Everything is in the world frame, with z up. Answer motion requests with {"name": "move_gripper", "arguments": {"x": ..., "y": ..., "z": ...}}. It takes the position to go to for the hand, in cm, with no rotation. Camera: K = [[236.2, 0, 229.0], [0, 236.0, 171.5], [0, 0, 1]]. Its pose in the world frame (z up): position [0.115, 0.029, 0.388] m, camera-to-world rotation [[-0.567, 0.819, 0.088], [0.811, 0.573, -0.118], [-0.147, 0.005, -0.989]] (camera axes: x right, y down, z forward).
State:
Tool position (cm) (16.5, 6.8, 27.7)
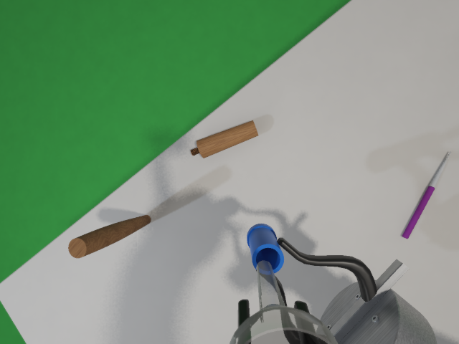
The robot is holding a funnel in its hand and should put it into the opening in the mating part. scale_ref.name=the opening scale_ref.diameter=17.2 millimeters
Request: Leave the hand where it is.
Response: {"name": "move_gripper", "arguments": {"x": 16.5, "y": 6.8, "z": 27.7}}

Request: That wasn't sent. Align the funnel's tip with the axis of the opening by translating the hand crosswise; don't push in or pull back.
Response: {"name": "move_gripper", "arguments": {"x": 16.3, "y": 7.2, "z": 27.6}}
